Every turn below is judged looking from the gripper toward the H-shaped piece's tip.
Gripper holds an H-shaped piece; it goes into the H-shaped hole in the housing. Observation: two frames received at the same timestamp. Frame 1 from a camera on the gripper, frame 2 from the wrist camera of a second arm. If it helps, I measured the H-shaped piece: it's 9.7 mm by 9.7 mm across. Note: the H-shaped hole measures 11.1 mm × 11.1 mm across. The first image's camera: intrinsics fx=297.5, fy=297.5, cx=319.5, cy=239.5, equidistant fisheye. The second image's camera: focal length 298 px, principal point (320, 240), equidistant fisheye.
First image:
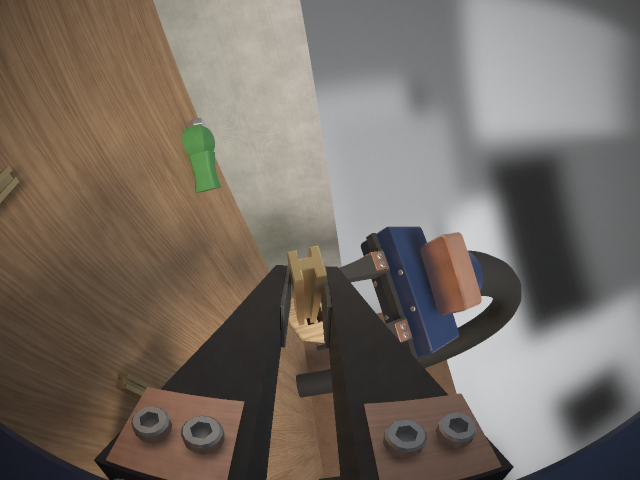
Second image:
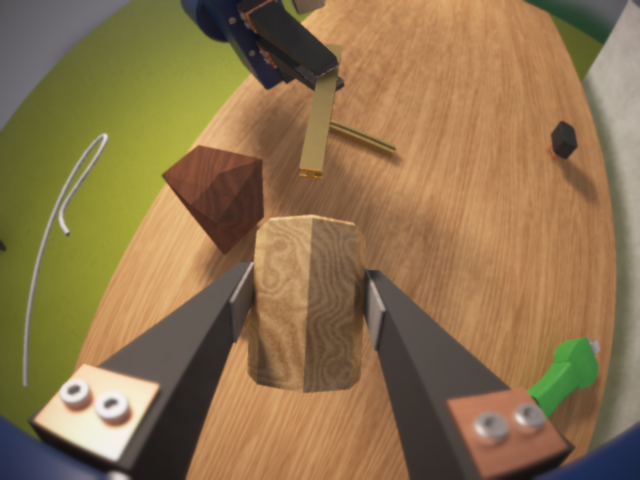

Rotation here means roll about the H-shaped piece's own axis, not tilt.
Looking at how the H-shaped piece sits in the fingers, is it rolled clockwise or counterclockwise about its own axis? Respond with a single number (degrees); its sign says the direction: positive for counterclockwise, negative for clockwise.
15
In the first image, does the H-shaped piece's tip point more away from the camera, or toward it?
Away
